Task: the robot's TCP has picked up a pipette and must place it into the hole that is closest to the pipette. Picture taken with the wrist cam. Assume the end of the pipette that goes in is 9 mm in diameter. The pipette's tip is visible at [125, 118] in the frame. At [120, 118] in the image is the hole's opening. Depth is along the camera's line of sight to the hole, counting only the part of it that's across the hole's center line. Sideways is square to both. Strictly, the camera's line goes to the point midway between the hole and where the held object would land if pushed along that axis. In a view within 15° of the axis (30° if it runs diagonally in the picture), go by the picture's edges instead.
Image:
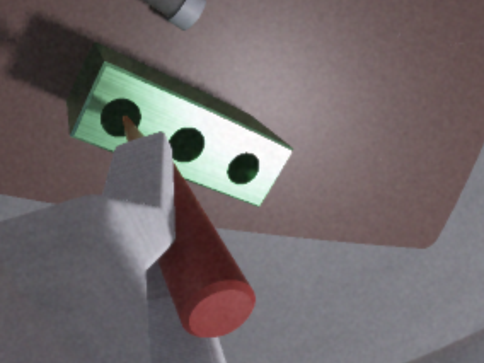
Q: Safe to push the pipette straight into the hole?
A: Yes. It's lined up and straight, so slide it straight in.
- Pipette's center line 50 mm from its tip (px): [160, 191]
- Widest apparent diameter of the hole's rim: 42 px
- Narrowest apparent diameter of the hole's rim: 39 px
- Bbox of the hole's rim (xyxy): [100, 98, 141, 137]
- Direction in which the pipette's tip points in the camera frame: [-0.23, -0.39, 0.89]
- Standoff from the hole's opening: 0.02 cm
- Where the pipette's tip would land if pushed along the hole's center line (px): [125, 118]
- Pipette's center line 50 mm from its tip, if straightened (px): [160, 191]
